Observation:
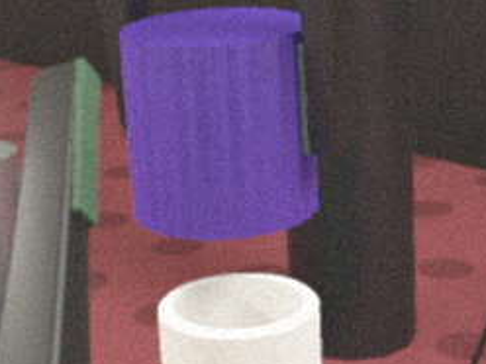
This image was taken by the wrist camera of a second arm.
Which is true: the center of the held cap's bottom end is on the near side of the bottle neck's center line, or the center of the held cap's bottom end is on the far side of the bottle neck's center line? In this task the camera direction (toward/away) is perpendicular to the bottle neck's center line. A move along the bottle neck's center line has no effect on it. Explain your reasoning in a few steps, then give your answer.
Lower end at (225, 208), bottle neck at (238, 302)
Gap along the axis ≈ 10.4 mm
Pushed straight on, it lands at (229, 265)
Its miss has a component of 37.3 px to the far side
Scale that way ≈ 2.28 px/mm
Offset = 37.3 / 2.28 = 16.4 mm
Final answer: Far side
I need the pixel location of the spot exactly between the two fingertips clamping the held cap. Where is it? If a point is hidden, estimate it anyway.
(230, 141)
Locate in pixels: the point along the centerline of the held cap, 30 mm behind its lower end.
(215, 33)
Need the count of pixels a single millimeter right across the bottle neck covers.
6.3
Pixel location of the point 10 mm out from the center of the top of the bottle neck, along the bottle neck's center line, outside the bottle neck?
(234, 243)
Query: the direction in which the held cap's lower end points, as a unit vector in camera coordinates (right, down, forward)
[0.06, 0.95, 0.30]
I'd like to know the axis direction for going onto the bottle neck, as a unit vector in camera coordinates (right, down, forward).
[0.06, 0.95, 0.30]
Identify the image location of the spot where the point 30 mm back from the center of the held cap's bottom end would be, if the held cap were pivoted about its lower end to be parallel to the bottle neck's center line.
(215, 33)
